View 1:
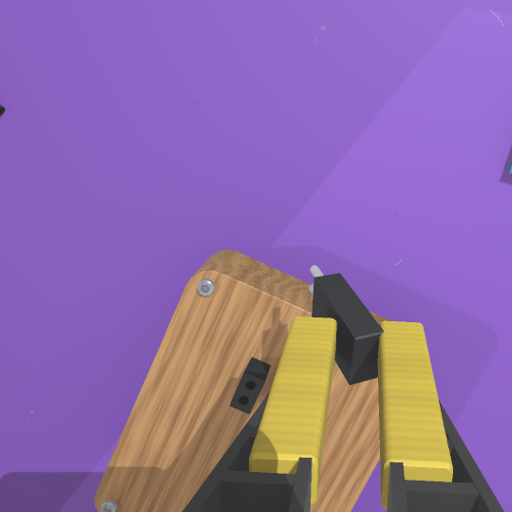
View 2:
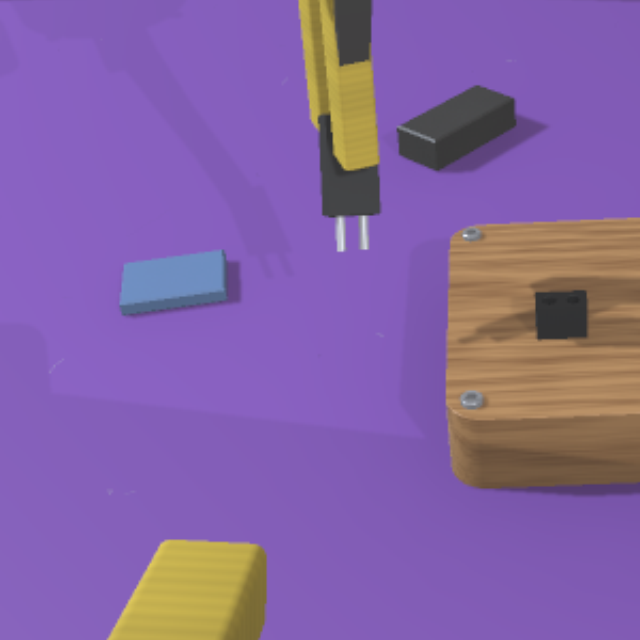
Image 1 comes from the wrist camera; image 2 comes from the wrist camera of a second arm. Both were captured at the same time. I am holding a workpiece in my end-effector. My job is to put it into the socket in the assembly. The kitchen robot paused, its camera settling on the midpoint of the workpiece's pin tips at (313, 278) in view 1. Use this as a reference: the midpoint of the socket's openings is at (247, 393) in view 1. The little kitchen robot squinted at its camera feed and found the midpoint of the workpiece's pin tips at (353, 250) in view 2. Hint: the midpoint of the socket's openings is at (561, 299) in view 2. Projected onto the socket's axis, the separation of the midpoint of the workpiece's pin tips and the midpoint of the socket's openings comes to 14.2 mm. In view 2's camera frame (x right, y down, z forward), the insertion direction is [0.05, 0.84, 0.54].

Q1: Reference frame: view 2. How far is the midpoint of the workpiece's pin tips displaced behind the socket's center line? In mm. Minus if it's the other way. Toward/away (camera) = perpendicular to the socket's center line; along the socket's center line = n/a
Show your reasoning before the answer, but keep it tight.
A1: View 2: leading end at (353, 250), socket at (561, 299)
View 1: leading end at (313, 278), socket at (247, 393)
Let g be the gap along the axis, d the offset away from view 2's camera, and s the offset to the right in view 2
s ≈ -44.1 mm
In view 2 it looks 11.2 mm out along the axis: 0.81 g + 0.58 d + 0.06 s = 11.2
In view 1 it looks 4.9 mm across the axis (right is positive): 1.0 d - 0.02 s = 4.9
Solving: g = 14.2 mm, d = 4.0 mm
So: +4.0
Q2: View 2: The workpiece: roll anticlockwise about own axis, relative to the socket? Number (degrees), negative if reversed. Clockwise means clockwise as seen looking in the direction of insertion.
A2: +23
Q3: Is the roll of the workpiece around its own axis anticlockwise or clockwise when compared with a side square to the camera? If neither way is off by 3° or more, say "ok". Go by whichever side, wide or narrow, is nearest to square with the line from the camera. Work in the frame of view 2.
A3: anticlockwise
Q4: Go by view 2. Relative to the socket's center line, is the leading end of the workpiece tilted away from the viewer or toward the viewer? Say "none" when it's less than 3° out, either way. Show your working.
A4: If it were straight, the workpiece would be seen about 57° from end-on
It's seen about 85° from end-on
Its back end leans 85 - 57 = 28° away from the viewer, so its leading end points toward the viewer
So: toward
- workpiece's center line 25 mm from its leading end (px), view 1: (358, 345)
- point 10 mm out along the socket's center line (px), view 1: (238, 416)
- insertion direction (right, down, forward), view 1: [0.00, -0.19, 0.98]
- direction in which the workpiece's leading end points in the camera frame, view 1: [-0.43, -0.38, 0.82]
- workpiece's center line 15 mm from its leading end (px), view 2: (350, 180)
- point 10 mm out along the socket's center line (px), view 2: (560, 261)
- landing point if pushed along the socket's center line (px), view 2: (359, 303)
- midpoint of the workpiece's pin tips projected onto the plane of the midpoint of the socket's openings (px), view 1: (318, 258)
